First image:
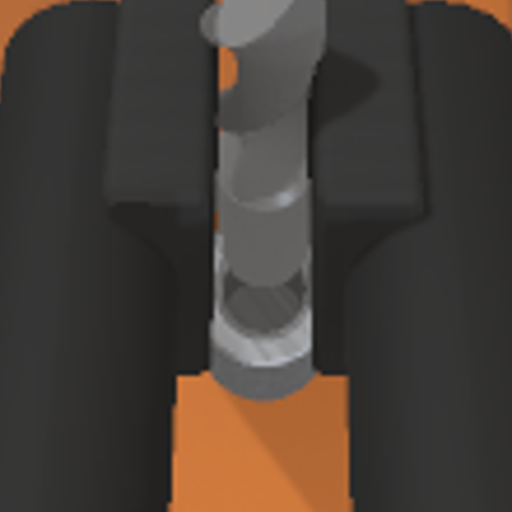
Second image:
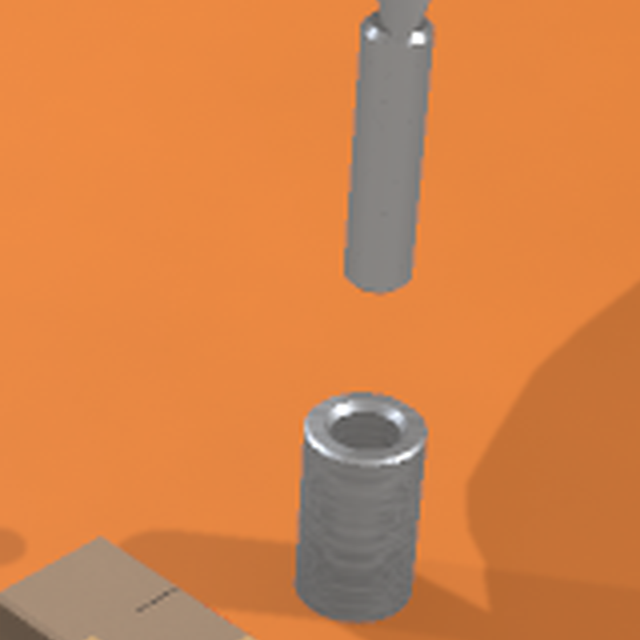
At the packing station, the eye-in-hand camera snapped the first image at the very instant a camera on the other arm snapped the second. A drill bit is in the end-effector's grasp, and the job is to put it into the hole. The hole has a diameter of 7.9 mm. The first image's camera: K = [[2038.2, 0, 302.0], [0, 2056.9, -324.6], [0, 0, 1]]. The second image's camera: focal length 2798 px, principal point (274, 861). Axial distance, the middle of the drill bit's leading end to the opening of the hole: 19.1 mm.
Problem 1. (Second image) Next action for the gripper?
It's lined up and straight, so push it straight in.
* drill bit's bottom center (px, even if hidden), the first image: (264, 243)
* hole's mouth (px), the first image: (264, 287)
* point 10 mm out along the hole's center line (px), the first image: (264, 265)
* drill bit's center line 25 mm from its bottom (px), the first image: (264, 172)
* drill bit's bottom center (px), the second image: (377, 278)
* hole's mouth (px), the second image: (365, 425)
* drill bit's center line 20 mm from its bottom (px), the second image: (391, 109)
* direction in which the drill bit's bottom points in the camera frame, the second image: [-0.04, 0.72, 0.69]
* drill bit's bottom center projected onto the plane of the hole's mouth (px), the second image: (365, 425)
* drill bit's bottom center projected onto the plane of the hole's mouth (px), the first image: (264, 287)
